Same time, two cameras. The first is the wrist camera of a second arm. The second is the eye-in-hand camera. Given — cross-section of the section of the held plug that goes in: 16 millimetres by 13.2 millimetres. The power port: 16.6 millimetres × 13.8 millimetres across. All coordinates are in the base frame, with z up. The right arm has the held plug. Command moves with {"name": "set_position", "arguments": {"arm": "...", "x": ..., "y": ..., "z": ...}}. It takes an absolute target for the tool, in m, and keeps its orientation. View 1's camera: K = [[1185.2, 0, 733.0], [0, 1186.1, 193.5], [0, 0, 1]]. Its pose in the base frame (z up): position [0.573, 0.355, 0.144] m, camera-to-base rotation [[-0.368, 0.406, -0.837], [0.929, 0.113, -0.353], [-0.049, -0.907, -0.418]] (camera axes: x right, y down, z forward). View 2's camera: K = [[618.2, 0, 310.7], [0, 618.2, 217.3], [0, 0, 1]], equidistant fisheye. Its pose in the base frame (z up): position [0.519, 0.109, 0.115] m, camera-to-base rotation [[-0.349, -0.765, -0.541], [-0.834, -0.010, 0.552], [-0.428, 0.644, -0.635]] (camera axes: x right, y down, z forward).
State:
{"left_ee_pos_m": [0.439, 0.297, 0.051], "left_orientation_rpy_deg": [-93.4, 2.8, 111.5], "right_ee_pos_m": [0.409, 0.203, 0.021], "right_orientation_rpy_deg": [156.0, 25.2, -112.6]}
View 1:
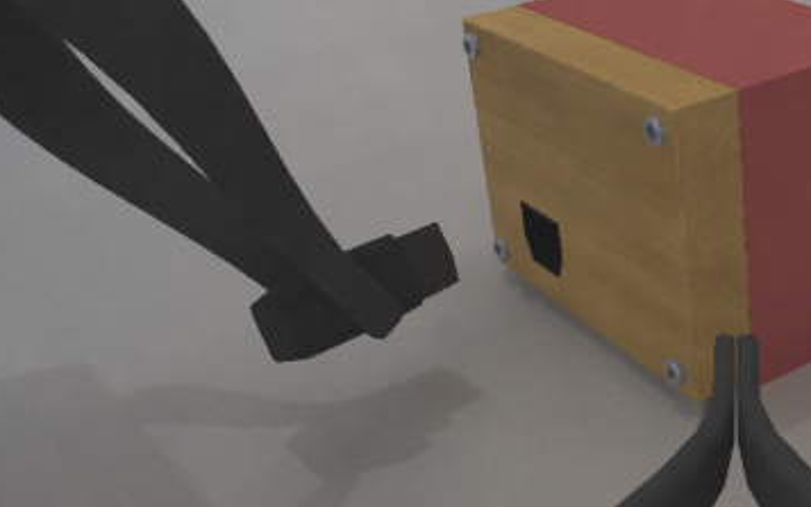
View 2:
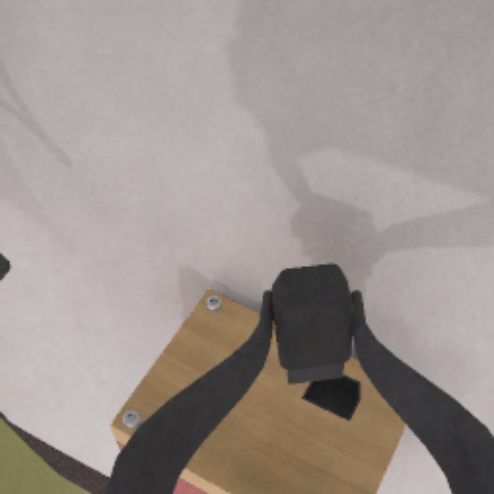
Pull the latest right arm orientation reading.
[156.0, 25.2, -112.6]
